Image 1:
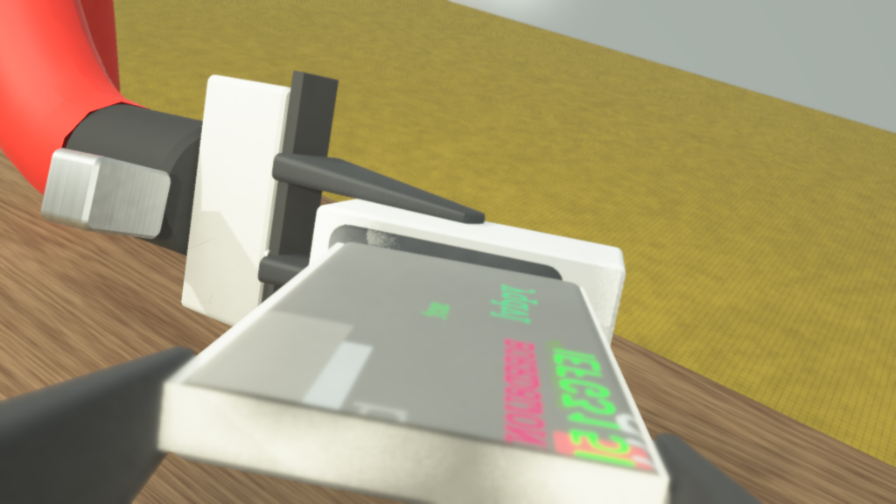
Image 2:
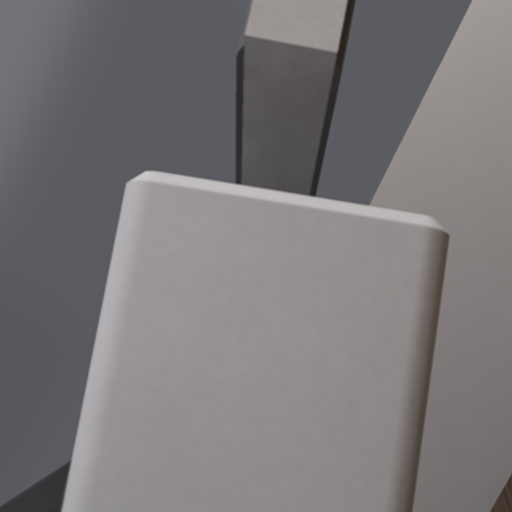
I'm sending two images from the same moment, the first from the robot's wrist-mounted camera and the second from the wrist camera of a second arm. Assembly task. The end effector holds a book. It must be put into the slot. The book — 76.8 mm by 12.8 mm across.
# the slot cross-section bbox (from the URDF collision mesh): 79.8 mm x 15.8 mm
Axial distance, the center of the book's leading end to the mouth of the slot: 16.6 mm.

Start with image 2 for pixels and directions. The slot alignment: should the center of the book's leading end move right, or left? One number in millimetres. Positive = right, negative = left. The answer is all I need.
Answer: -1
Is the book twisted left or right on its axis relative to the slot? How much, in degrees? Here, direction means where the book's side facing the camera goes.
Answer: 0°
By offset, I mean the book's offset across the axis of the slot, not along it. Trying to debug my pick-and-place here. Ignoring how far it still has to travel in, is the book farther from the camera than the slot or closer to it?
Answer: Farther
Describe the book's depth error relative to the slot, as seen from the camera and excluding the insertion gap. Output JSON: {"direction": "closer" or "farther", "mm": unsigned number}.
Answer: {"direction": "farther", "mm": 9}
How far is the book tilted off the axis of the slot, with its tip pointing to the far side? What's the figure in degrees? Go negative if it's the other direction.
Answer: -8
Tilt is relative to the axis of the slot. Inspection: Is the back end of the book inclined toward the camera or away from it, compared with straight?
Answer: The back end is inclined 8° away from the camera.
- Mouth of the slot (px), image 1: [442, 267]
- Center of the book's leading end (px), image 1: [458, 282]
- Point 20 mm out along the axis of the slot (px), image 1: [428, 277]
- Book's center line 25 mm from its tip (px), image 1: [452, 302]
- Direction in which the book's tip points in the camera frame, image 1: [0.07, -0.18, 0.98]
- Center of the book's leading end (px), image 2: [275, 184]
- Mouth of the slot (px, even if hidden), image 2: [256, 277]
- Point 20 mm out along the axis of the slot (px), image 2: [278, 144]
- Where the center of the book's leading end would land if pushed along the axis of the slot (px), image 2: [258, 288]
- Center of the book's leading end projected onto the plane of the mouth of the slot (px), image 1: [467, 273]
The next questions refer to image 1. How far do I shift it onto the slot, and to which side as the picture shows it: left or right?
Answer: 9 mm to the left
